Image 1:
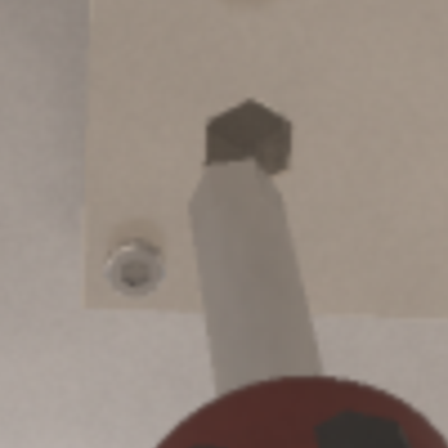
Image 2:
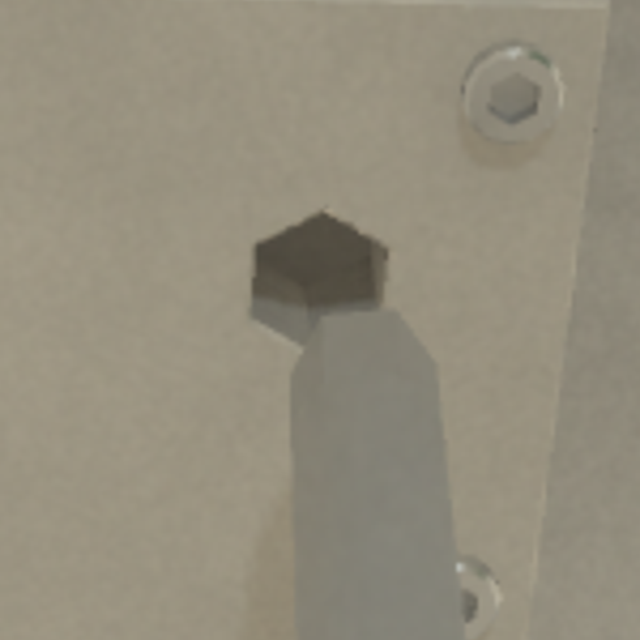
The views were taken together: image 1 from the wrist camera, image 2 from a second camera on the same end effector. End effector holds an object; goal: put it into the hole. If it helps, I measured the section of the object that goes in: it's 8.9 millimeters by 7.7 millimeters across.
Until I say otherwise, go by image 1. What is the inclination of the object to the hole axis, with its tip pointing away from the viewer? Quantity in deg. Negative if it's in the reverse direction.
-1

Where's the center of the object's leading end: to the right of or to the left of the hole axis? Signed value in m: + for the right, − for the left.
-0.0019

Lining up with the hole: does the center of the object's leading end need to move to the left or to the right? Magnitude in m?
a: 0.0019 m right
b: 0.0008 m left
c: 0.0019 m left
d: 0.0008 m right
a

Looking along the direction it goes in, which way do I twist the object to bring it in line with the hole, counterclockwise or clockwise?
Twist it 21° counterclockwise.

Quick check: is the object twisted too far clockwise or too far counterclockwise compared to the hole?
clockwise
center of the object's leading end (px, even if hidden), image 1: (233, 197)
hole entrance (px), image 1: (248, 146)
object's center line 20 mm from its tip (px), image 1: (252, 292)
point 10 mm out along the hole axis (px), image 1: (253, 187)
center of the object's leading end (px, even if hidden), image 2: (362, 366)
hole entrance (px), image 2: (318, 285)
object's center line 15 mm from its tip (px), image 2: (369, 479)
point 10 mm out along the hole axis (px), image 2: (328, 353)
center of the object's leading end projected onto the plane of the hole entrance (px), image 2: (349, 284)
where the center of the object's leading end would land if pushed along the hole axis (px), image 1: (229, 147)
